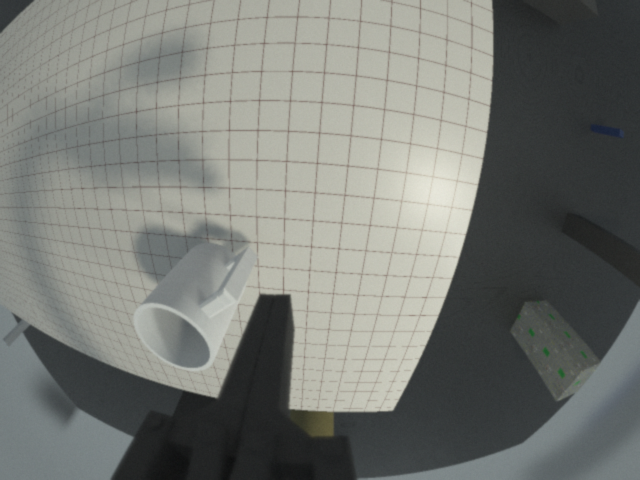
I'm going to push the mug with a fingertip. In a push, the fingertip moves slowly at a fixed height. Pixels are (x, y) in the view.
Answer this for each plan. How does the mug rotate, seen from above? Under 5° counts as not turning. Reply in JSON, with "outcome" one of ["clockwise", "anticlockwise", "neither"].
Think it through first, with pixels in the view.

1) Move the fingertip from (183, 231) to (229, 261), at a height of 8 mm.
Center of mass: (202, 295)
Looking along the push, its line passes 22 mm left of the center of mass.
Pushing on the left turns it clockwise.
Answer: {"outcome": "clockwise"}
